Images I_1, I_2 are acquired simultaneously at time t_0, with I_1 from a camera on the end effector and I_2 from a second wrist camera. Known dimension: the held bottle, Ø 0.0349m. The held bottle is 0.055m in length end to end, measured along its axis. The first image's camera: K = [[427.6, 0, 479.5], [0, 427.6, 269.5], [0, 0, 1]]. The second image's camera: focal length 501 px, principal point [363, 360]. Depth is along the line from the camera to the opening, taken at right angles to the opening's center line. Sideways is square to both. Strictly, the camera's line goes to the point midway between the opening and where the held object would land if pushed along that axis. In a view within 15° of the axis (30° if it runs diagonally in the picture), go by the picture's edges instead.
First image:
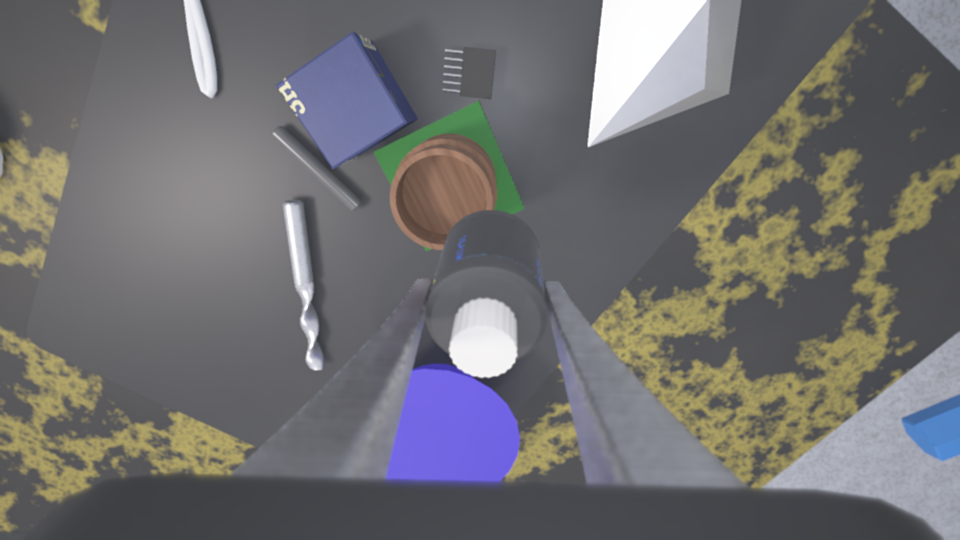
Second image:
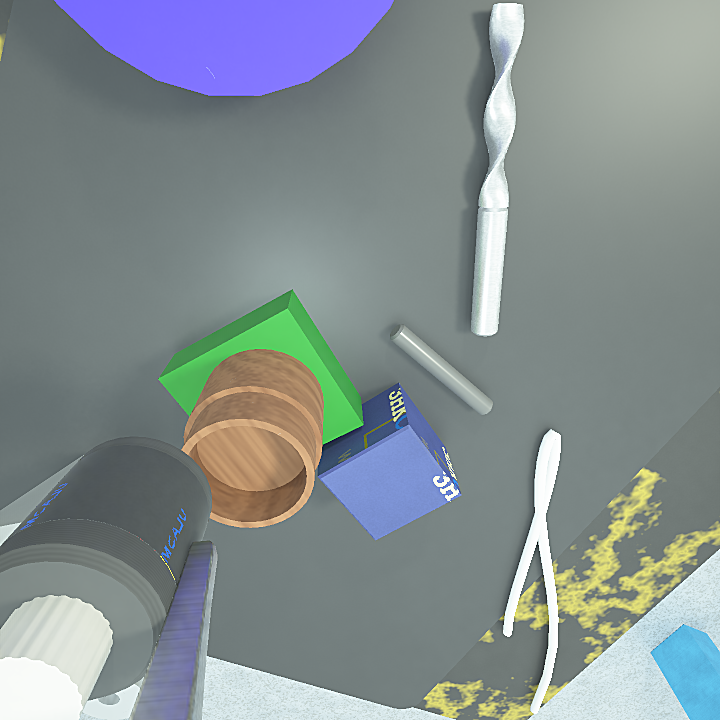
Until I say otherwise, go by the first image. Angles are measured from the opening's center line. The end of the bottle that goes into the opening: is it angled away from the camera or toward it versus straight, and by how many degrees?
Toward the camera, 8°
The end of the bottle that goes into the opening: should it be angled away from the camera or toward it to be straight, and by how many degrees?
Away from the camera, 8°
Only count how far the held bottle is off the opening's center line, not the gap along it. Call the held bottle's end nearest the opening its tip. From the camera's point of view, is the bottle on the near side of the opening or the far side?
The far side.
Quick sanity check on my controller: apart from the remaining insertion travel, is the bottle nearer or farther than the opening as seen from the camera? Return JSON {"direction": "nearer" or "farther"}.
{"direction": "farther"}
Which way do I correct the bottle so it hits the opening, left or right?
left
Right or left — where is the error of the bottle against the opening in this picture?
Right
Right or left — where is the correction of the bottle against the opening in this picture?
Left
